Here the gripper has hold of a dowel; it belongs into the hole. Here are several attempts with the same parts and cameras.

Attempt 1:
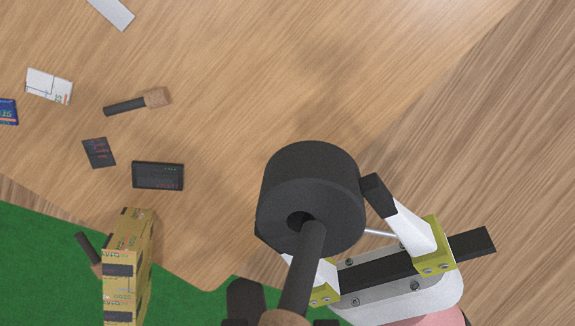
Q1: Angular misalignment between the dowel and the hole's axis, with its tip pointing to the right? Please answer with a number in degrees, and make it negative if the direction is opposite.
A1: +11

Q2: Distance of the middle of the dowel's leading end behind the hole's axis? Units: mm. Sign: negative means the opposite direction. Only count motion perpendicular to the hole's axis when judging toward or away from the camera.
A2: +1

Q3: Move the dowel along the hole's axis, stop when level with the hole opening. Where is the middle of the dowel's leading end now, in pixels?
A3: (314, 223)

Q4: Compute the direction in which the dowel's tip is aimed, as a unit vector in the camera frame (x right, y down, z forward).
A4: [0.27, -0.59, 0.76]

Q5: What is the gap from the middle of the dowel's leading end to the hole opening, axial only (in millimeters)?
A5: 3 mm

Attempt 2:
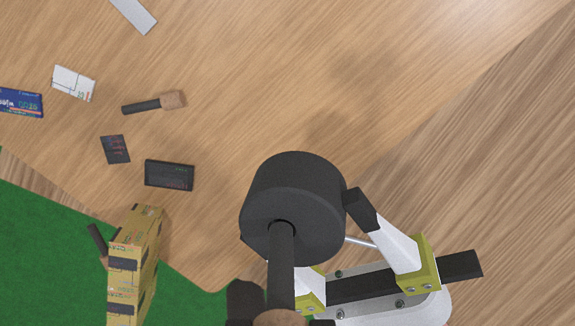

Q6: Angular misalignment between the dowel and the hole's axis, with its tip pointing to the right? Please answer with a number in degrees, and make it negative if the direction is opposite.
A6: -10

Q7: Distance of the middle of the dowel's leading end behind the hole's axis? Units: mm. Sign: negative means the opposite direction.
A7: -2

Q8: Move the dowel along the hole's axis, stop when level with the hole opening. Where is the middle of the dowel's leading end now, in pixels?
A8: (282, 225)

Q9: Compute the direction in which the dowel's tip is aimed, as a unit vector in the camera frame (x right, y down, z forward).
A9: [0.00, -0.57, 0.82]

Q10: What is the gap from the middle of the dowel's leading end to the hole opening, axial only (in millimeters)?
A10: 3 mm

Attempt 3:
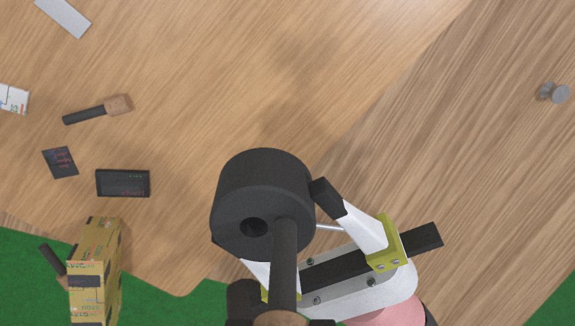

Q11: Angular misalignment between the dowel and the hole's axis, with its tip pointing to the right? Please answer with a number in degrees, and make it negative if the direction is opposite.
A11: +1

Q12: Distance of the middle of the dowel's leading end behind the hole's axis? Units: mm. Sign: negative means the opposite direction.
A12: -5

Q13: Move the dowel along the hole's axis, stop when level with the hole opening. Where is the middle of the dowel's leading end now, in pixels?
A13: (285, 219)

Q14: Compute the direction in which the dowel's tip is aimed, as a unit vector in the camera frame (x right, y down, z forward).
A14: [0.03, -0.61, 0.79]

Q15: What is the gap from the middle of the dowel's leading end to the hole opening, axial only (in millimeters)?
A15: 4 mm

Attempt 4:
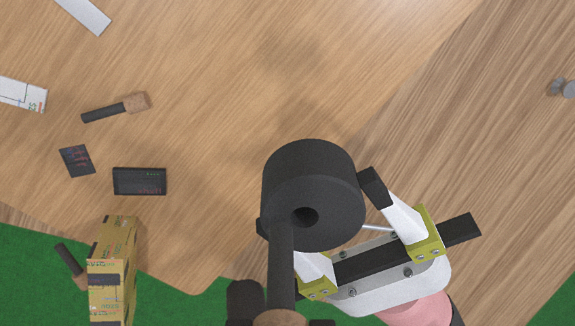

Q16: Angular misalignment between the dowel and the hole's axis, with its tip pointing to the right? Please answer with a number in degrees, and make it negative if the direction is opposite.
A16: 0

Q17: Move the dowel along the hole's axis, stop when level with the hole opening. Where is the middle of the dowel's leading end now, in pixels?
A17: (280, 218)

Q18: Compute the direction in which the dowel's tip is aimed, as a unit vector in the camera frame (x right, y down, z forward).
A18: [0.00, -0.57, 0.82]

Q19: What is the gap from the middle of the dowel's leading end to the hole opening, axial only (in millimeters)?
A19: 7 mm

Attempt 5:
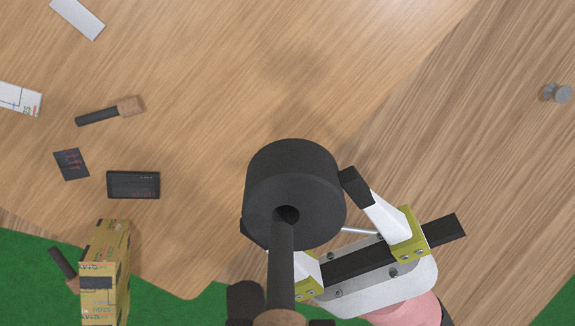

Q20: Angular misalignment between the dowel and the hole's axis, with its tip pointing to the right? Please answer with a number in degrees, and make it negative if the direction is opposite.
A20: 0

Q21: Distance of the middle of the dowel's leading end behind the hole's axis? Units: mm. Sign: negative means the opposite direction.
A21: 0

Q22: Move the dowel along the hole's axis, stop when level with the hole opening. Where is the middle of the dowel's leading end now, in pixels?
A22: (281, 215)

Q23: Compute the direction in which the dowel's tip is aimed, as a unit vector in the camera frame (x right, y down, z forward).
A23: [0.00, -0.57, 0.82]

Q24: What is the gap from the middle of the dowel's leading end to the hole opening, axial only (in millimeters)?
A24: 9 mm

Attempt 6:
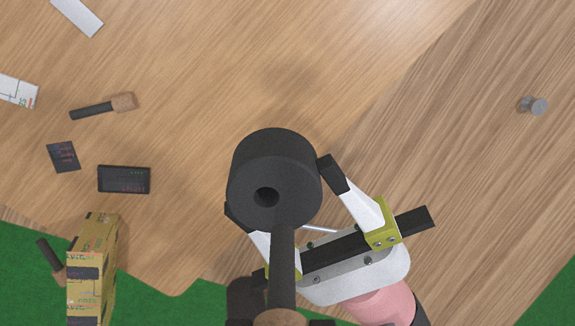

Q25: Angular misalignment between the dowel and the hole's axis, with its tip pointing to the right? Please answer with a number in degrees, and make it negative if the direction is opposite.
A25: +1

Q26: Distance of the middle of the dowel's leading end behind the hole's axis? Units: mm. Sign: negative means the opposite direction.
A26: -1

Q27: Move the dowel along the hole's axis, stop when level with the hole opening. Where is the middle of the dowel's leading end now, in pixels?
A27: (282, 196)

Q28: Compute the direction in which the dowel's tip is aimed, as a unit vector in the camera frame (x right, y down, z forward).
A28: [0.01, -0.54, 0.84]

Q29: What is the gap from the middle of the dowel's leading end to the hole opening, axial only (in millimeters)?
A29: 23 mm

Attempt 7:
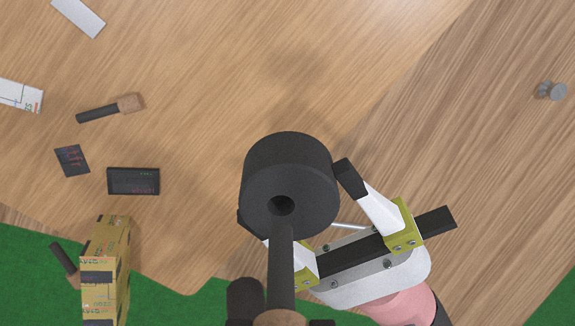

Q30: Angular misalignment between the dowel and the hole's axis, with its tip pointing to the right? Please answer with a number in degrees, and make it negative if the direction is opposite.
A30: 0

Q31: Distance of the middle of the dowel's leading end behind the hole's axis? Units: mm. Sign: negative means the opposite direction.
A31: 0

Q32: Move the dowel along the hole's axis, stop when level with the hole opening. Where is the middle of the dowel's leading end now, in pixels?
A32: (281, 205)

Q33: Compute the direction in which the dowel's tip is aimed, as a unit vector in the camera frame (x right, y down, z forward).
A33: [0.00, -0.57, 0.82]

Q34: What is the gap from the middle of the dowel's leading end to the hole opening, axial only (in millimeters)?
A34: 15 mm

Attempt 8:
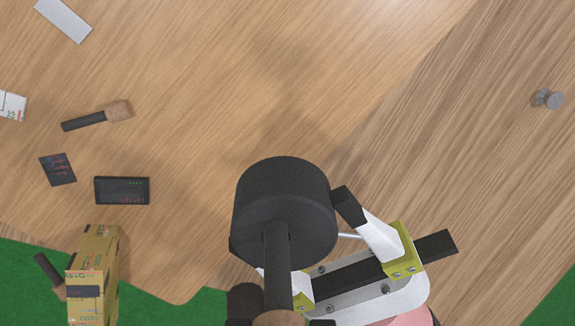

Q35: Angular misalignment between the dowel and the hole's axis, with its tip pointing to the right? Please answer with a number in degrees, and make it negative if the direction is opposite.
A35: -2

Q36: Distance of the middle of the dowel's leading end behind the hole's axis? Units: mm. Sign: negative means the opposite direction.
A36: -6

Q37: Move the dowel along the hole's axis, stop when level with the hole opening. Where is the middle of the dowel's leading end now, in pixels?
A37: (275, 227)

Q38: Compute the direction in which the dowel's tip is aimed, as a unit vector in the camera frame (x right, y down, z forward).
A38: [-0.05, -0.59, 0.80]

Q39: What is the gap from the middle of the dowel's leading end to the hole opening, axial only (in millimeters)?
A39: 0 mm
